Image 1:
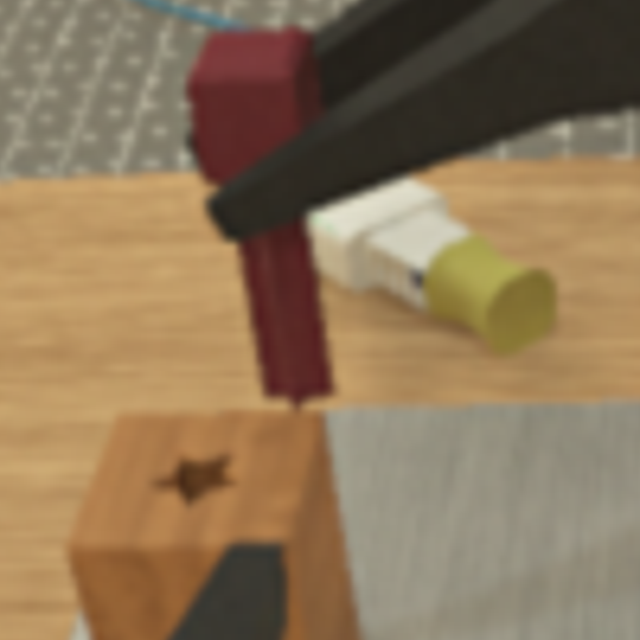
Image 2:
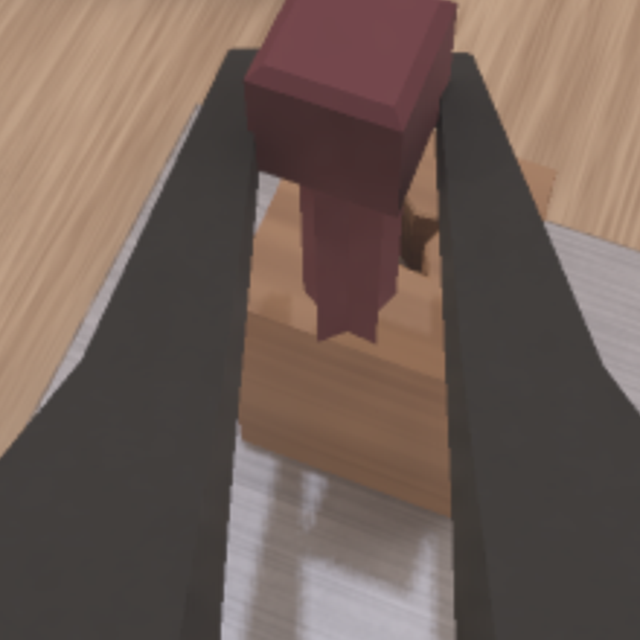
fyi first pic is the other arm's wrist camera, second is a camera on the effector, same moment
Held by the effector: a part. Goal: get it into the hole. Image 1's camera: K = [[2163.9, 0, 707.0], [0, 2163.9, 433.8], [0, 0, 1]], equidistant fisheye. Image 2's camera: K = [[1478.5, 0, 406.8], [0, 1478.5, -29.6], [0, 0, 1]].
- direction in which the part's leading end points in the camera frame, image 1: [0.04, 0.82, 0.58]
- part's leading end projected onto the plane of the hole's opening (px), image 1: (315, 472)
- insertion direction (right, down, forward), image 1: [0.03, 0.82, 0.57]
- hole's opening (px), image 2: (396, 234)

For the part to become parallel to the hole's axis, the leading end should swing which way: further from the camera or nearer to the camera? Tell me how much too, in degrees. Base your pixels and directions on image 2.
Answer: 0 degrees

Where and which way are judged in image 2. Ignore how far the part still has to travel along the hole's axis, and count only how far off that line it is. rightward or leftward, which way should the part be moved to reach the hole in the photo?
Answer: rightward

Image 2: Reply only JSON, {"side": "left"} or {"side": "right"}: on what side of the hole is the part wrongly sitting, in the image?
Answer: {"side": "left"}
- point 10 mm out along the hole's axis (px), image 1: (183, 403)
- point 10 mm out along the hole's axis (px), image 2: (400, 184)

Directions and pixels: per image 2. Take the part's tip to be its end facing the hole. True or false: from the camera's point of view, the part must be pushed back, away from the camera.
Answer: True

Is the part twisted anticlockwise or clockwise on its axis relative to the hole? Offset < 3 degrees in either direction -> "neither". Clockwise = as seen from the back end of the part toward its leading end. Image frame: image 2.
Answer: neither
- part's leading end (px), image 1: (302, 392)
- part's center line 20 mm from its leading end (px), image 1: (276, 235)
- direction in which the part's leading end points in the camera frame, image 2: [-0.04, 0.61, 0.79]
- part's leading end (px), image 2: (349, 307)

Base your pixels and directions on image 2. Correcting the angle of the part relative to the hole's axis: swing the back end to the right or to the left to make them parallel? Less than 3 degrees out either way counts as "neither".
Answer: neither
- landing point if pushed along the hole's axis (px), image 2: (347, 357)
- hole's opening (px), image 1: (197, 476)
